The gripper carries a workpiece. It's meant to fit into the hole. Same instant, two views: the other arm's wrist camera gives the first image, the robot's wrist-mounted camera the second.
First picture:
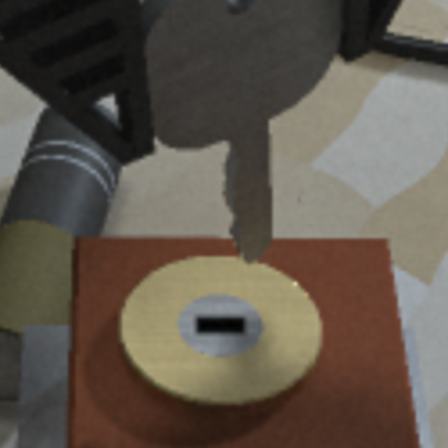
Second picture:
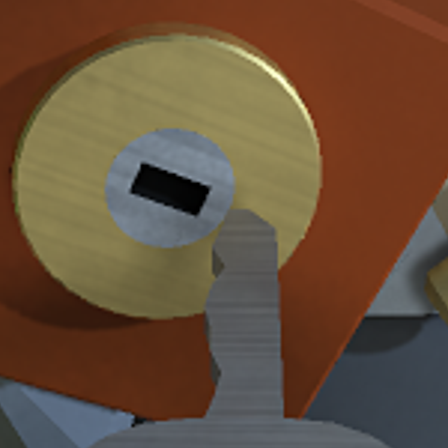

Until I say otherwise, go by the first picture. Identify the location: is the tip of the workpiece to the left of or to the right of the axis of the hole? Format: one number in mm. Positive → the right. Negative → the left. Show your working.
Leading end at [249, 256], hole at [220, 325]
Gap along the axis ≈ 10.4 mm
Pushed straight in, it lands at [244, 307]
Its miss has a component of 22.9 px to the right
Scale that way ≈ 6.78 px/mm
Offset = 22.9 / 6.78 = 3.4 mm
So: 3.4
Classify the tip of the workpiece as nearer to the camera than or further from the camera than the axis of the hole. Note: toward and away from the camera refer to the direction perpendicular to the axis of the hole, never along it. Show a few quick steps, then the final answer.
The first picture: leading end at [249, 256], hole at [220, 325]
The second picture: leading end at [238, 222], hole at [170, 189]
Let g be the gap along the axis, d the offset away from the first picture's camera, and s the offset to the right in the first picture
s ≈ 3.4 mm
In the first picture it looks 10.0 mm out along the axis: 0.69 g + 0.72 d - 0.01 s = 10.0
In the second picture it looks 4.3 mm out along the axis: 0.46 g - 0.65 d + 0.61 s = 4.3
Solving: g = 10.4 mm, d = 3.9 mm
So: Further
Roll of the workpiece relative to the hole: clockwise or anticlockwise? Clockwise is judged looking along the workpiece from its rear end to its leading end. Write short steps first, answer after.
Across its leading end, its midline runs from [243, 258] to [255, 253]
Matched to the hole, that would run from [242, 256] to [256, 255]
So it's rolled about 26° anticlockwise
So: Anticlockwise
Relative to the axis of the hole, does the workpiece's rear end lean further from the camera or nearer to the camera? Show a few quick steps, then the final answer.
Leading end at [249, 256]
30 mm back along its center line: [240, 108]
If it were straight, that would be at [264, 81]
The difference has a component of 24.7 px nearer to the camera
At about 5.02 px/mm, that's 24.7 / 5.02 = 4.9 mm
Its rear end leans asin(4.9 / 30) = 9° that way, so its leading end points further from the camera
So: Nearer
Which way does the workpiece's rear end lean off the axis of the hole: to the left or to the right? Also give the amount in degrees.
5° left
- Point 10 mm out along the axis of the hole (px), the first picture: [223, 275]
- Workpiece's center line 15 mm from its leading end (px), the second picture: [238, 327]
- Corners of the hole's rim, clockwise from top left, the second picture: [142, 161], [211, 187], [197, 216], [128, 192]
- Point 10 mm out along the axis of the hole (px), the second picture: [183, 240]
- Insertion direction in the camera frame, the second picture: [-0.16, -0.62, 0.77]
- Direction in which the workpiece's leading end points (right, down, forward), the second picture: [0.00, -0.70, 0.72]
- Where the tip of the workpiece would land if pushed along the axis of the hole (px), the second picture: [221, 170]
